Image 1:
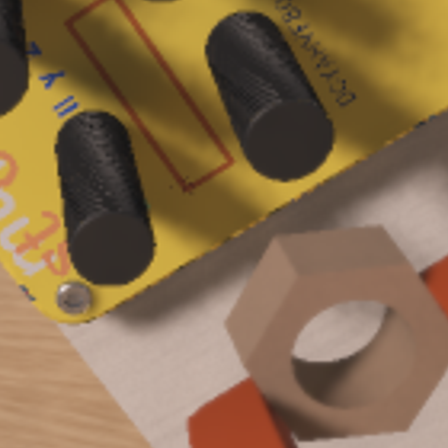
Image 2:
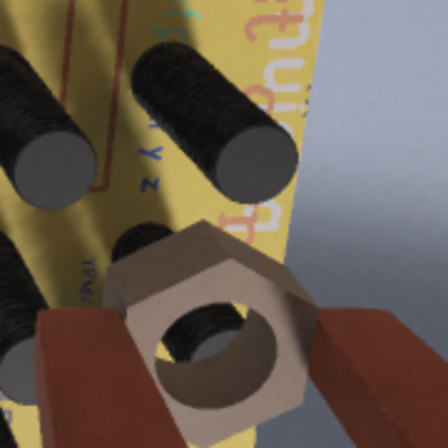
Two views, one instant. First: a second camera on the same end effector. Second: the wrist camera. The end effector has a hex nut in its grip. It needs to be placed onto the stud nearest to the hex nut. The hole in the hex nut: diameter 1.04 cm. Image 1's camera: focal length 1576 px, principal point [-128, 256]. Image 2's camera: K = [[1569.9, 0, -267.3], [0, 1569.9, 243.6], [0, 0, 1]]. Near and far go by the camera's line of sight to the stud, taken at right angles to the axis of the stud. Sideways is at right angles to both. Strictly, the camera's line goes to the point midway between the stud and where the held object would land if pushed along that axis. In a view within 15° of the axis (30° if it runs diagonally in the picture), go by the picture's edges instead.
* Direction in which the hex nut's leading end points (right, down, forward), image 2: [0.00, -0.41, 0.91]
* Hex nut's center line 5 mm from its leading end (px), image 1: [342, 336]
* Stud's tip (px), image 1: [289, 142]
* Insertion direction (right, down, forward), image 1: [0.05, -0.45, 0.89]
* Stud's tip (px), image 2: [55, 170]
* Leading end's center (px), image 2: [189, 311]

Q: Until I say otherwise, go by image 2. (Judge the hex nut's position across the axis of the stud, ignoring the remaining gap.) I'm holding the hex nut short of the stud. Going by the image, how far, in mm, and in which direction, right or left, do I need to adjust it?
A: 3 mm, left

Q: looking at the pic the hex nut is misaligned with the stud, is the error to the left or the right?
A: to the right

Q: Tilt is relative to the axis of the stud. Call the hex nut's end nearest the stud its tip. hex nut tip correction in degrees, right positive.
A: -4

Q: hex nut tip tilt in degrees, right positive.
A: 4
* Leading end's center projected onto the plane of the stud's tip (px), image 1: [261, 158]
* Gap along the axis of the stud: 35 mm
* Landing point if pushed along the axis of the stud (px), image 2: [85, 170]
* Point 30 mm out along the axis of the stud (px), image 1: [349, 267]
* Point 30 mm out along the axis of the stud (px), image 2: [137, 290]
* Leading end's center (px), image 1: [327, 310]
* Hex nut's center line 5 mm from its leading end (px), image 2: [204, 337]

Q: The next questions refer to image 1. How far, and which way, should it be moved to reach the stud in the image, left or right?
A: 3 mm right
